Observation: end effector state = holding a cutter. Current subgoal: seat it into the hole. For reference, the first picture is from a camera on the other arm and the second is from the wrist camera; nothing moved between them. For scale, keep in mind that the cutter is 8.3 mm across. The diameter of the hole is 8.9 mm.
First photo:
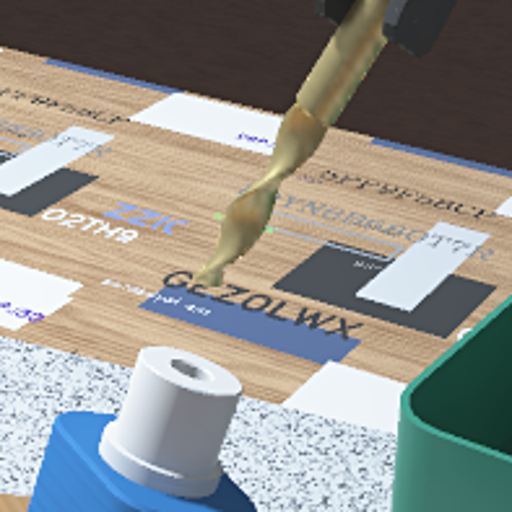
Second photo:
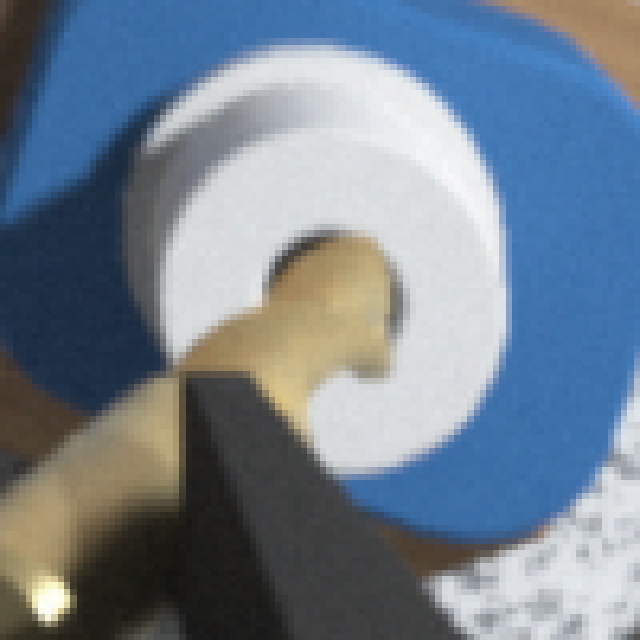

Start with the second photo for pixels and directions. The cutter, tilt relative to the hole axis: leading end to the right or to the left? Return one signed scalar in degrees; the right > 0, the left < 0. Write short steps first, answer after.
Leading end at [358, 302]
50 mm back along its center line: [127, 516]
If it were straight, that would be at [448, 572]
The difference has a component of 317.9 px to the left
At about 22.67 px/mm, that's 317.9 / 22.67 = 14.0 mm
Its rear end leans asin(14.0 / 50) = 16° that way, so its leading end points to the right
So: +16
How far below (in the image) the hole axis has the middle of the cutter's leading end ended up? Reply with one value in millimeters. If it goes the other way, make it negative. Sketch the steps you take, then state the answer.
Leading end at [358, 302], hole at [329, 302]
Gap along the axis ≈ 19.5 mm
Pushed straight in, it lands at [335, 232]
Its miss has a component of 70.9 px toward the top of the picture
Scale that way ≈ 15.23 px/mm
Offset = 70.9 / 15.23 = 4.7 mm
So: -4.7
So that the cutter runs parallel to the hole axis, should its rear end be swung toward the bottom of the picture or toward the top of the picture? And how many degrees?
1° down
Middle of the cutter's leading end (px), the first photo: [207, 281]
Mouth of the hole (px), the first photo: [192, 370]
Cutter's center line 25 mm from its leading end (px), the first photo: [272, 177]
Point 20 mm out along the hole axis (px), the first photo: [223, 280]
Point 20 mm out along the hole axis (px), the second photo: [353, 382]
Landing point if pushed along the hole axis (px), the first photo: [176, 369]
